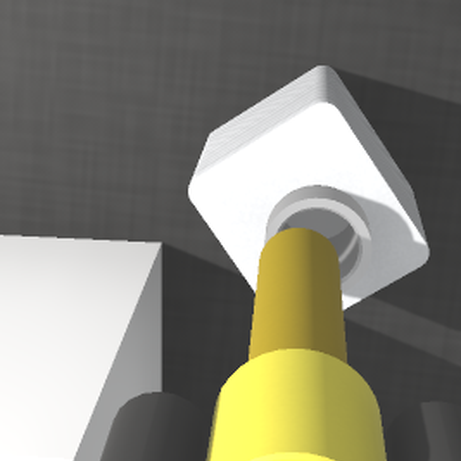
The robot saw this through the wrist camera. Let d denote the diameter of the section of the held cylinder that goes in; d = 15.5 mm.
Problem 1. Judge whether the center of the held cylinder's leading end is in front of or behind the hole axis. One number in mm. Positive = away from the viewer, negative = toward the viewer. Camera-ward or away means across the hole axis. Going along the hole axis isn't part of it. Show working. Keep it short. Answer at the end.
Tip at [299, 262], hole at [317, 248]
Gap along the axis ≈ 4.2 mm
Pushed straight in, it lands at [299, 254]
Its miss has a component of 6.1 px away from the viewer
Scale that way ≈ 4.71 px/mm
Offset = 6.1 / 4.71 = 1.3 mm
Answer: +1.3
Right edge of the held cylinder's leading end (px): [333, 264]
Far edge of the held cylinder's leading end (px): [298, 294]
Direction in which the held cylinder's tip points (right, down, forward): [0.07, -0.26, 0.96]
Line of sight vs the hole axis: 22 deg
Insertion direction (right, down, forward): [0.09, -0.25, 0.96]
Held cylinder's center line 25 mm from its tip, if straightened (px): [296, 321]
